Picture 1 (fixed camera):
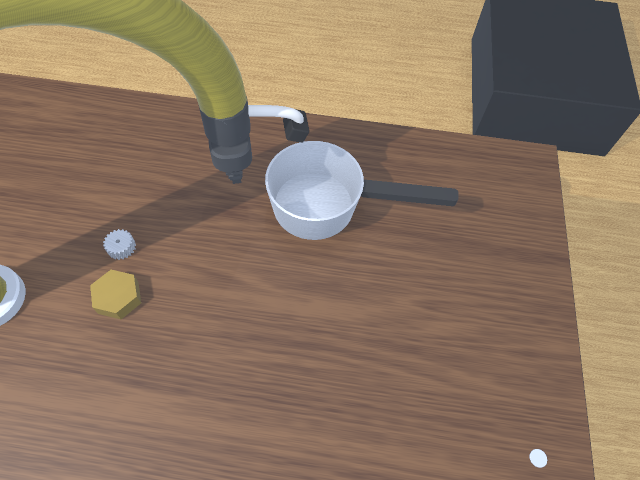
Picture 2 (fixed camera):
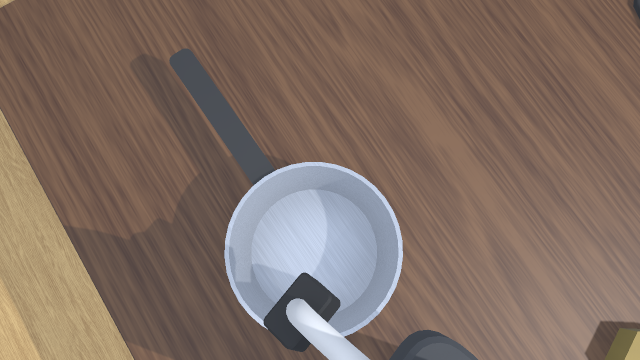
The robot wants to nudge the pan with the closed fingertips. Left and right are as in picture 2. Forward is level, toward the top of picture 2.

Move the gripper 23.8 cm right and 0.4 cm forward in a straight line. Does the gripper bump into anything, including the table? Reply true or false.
false
